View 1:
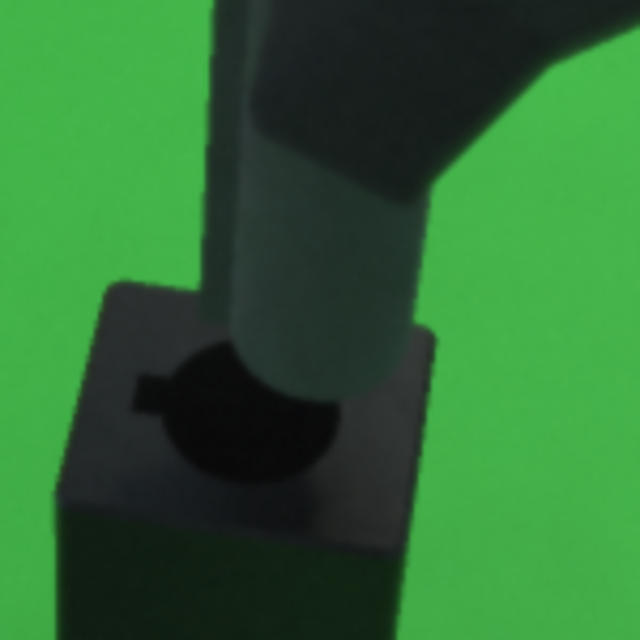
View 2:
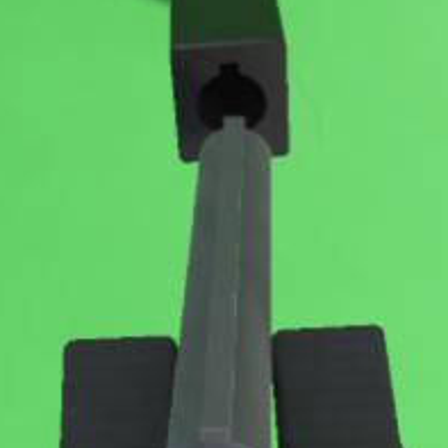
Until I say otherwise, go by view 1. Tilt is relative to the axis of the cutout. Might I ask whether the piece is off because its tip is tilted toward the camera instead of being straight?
No
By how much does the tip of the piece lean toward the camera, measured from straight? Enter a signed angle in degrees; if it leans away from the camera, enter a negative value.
-5°
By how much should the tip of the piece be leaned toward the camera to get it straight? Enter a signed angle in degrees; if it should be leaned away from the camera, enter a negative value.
5°
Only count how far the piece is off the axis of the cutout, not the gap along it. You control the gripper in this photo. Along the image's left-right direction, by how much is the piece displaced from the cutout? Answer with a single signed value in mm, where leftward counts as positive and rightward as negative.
-3.2 mm
